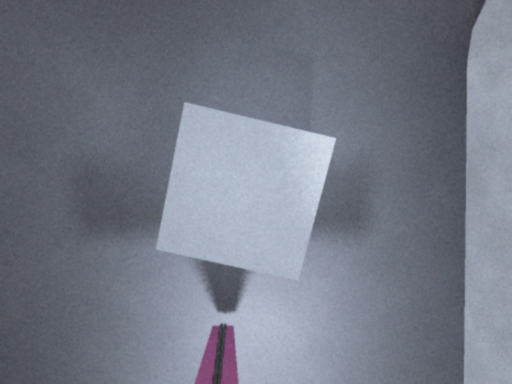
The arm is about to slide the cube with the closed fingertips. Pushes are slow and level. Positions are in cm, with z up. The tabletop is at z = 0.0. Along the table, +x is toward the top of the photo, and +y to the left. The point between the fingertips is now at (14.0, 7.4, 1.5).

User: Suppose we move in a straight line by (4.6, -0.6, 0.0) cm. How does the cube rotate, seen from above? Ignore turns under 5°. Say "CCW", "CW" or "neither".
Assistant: neither

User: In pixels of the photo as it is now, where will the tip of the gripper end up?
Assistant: (239, 219)
